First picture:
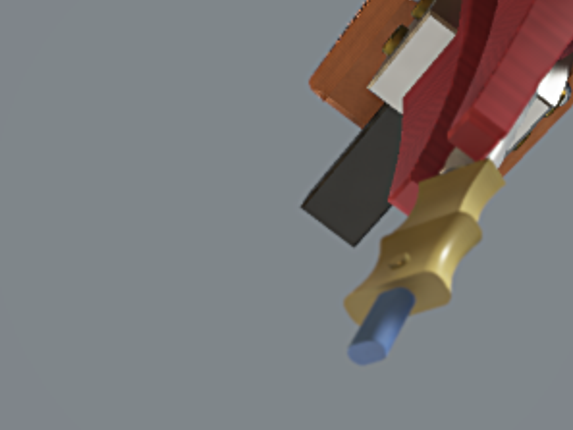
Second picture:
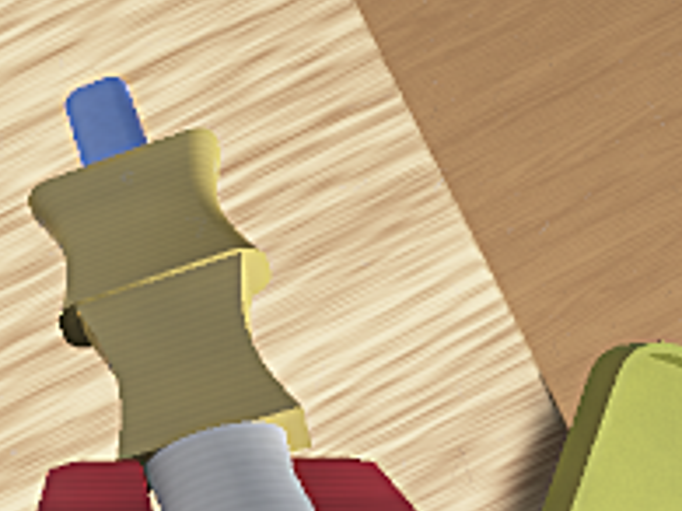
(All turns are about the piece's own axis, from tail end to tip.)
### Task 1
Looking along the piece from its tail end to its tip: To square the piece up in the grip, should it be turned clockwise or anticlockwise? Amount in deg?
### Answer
24 degrees clockwise
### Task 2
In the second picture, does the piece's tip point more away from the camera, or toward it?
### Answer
Away
